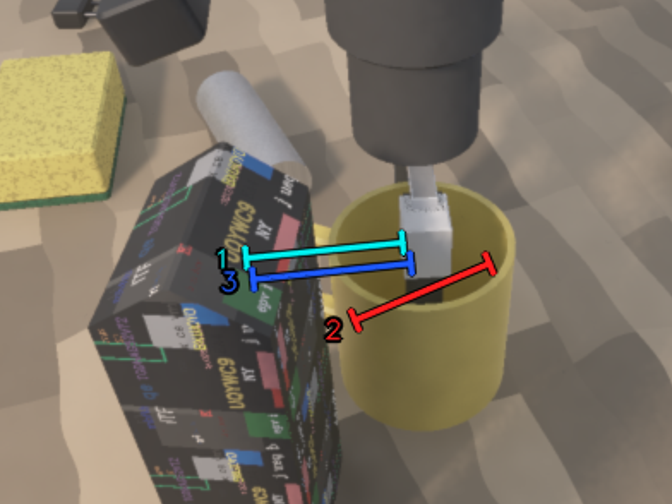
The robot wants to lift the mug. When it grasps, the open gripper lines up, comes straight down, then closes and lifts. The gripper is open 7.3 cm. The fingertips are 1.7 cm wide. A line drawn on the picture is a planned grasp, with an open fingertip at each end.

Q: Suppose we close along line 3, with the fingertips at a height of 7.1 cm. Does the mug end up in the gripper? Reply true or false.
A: true
